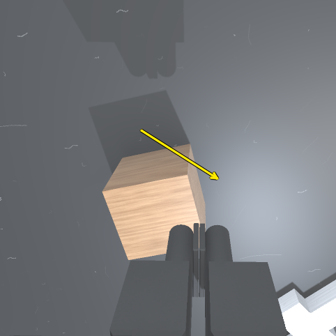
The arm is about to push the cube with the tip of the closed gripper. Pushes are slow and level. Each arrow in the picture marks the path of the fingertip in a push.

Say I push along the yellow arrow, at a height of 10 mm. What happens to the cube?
It slides, and turns clockwise by about 25° (seen from above).
